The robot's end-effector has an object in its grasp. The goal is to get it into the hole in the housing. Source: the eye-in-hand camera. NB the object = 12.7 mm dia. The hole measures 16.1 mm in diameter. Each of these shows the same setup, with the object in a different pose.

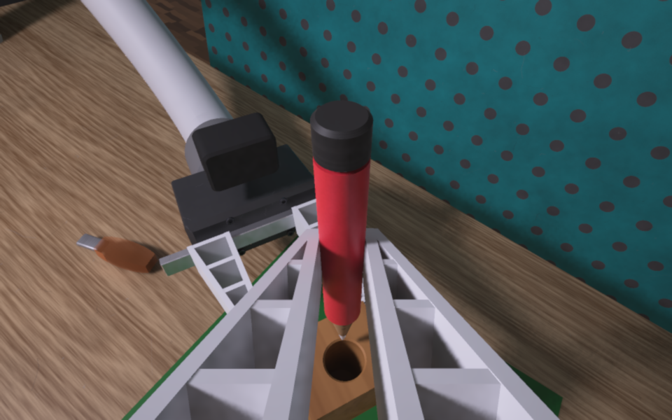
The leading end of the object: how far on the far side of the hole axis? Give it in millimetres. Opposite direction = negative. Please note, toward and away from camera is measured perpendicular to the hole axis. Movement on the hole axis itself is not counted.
6.3
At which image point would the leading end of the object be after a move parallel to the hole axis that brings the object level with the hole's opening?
(342, 343)

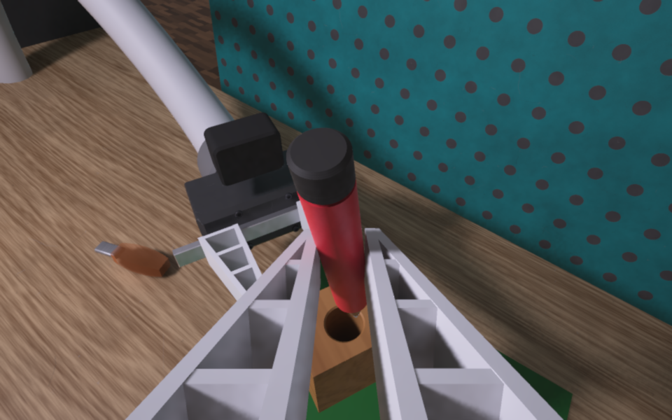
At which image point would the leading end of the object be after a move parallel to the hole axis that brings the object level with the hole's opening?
(355, 322)

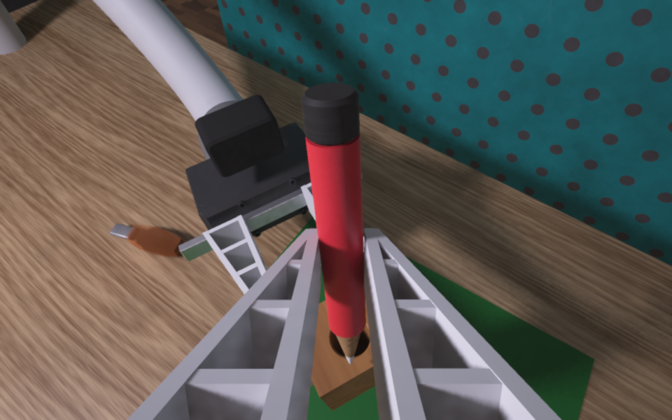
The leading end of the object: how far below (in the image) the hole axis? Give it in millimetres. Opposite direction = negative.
11.5
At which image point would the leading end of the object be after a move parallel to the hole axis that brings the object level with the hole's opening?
(351, 366)

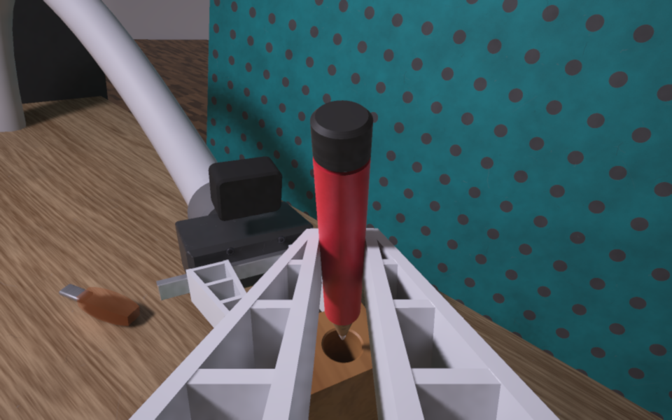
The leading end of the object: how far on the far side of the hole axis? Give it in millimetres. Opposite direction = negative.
-1.8
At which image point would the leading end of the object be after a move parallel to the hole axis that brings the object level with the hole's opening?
(341, 347)

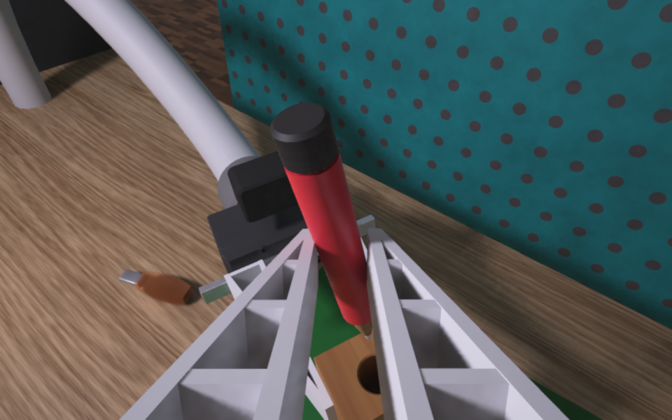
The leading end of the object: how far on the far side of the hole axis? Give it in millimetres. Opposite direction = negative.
6.2
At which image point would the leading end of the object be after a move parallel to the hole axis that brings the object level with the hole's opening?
(368, 358)

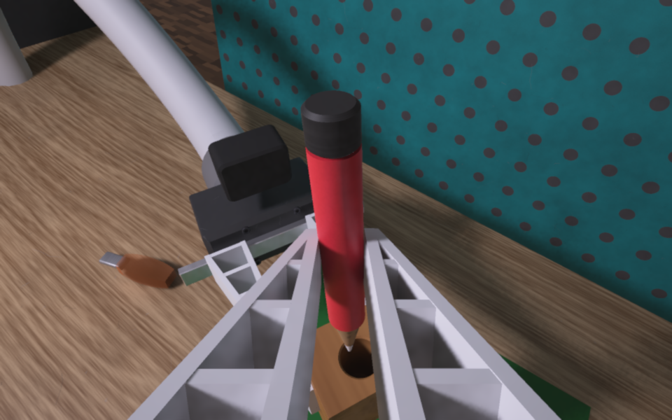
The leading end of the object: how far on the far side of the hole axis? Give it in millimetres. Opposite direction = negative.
0.0
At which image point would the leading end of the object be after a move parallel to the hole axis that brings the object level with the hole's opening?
(349, 356)

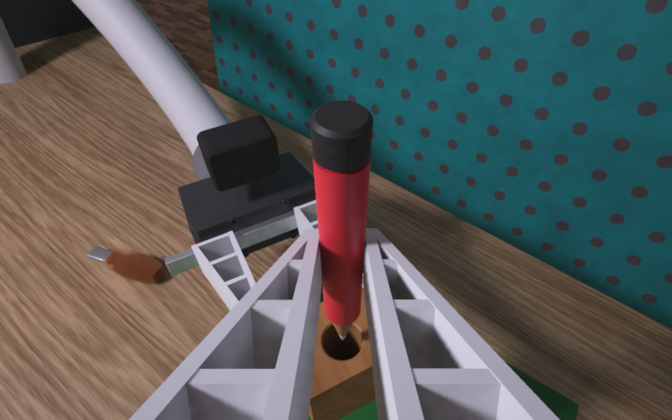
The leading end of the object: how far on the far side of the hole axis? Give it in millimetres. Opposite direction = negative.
0.0
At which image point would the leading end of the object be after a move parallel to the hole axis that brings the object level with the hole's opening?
(342, 339)
